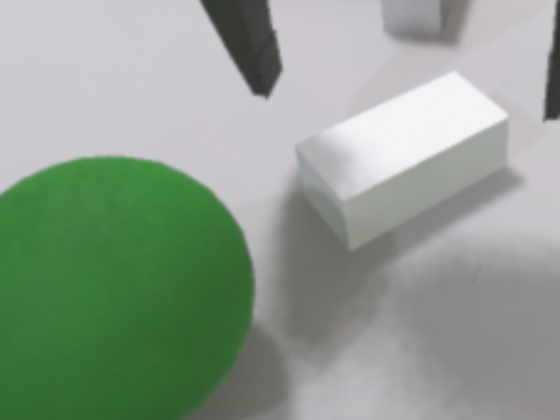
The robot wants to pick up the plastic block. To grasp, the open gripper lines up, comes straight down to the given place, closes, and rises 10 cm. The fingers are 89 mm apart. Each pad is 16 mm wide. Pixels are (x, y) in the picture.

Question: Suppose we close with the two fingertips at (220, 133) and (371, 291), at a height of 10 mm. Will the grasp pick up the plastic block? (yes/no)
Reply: no
